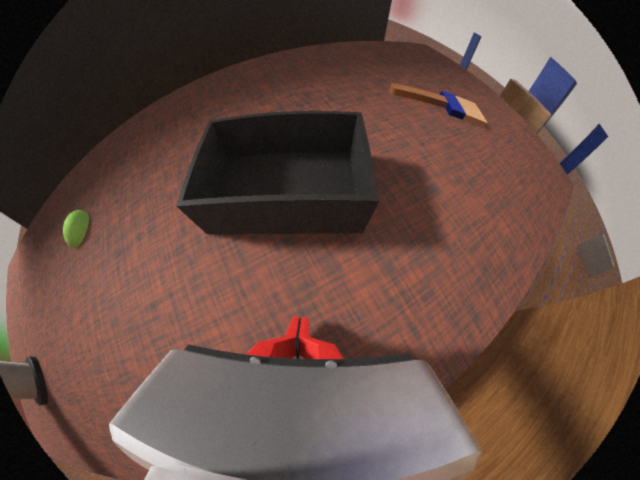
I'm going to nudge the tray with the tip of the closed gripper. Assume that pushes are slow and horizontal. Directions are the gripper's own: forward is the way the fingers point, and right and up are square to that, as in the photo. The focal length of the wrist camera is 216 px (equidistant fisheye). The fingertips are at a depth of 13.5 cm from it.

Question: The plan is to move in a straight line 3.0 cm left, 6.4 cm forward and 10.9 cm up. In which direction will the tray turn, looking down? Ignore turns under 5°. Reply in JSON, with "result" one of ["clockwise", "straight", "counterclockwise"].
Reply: {"result": "clockwise"}

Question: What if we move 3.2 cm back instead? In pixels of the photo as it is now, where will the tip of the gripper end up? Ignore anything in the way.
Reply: (296, 357)

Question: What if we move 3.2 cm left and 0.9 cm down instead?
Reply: (255, 334)
